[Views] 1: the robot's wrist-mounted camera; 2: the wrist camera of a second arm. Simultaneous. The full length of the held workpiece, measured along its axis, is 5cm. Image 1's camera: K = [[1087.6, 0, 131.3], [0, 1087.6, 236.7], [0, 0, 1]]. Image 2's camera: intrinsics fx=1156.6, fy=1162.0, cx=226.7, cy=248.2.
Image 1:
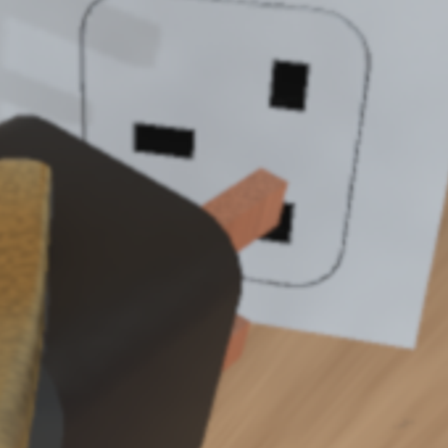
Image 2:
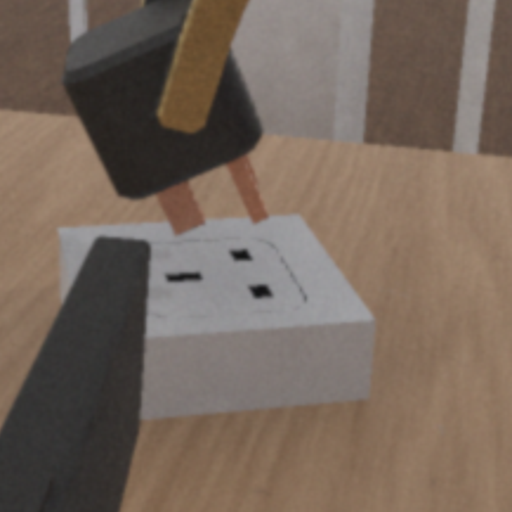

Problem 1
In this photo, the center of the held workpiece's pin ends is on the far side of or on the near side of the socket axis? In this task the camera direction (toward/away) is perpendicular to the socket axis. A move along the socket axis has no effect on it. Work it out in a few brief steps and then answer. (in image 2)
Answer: Image 2: tip at (219, 215), socket at (213, 275)
Image 1: tip at (193, 231), socket at (215, 147)
Let g be the gap along the axis, d the offset away from image 2's camera, and s the offset to the right in image 2
s ≈ 1.1 mm
In image 2 it looks 14.4 mm out along the axis: 0.91 g + 0.42 d = 14.4
In image 1 it looks 11.2 mm out along the axis: 0.52 g - 0.85 d - 0.05 s = 11.2
Solving: g = 17.1 mm, d = -2.8 mm
=> near side
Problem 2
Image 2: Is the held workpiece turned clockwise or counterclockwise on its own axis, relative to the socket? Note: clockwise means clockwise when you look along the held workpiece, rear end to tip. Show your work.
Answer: Across its tip, its midline runs from (175, 233) to (263, 196)
Matched to the socket, that would run from (176, 236) to (262, 194)
So it's rolled about 8° clockwise
=> clockwise
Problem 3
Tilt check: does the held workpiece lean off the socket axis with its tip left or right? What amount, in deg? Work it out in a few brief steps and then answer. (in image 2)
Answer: Tip at (219, 215)
30 mm back along its center line: (168, 105)
If it were straight, that would be at (222, 94)
The difference has a component of 53.2 px left
At about 4.32 px/mm, that's 53.2 / 4.32 = 12.3 mm
Its rear end leans asin(12.3 / 30) = 24° that way, so its tip points right
=> 24° right
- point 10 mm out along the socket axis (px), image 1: (201, 183)
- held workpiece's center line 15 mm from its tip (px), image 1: (121, 279)
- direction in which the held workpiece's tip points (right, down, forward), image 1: [0.62, -0.39, 0.68]
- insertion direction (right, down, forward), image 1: [0.25, -0.55, 0.80]
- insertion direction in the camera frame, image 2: [-0.03, 0.92, 0.40]
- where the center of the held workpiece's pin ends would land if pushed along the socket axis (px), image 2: (217, 280)
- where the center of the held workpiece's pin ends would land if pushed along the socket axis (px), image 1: (217, 166)
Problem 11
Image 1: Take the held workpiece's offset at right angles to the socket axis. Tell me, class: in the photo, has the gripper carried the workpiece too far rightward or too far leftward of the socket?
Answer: It has carried it too far rightward.
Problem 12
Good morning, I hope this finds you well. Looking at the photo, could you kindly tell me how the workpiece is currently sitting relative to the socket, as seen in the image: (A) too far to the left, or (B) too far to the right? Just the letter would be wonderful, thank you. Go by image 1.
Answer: B
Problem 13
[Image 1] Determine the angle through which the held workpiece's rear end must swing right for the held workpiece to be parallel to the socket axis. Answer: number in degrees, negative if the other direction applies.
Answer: +24
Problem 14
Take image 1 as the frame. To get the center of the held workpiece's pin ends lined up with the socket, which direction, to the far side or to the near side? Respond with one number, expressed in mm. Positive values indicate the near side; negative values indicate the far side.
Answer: +2.7
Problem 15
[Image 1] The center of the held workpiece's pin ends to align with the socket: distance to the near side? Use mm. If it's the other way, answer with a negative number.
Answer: +2.7
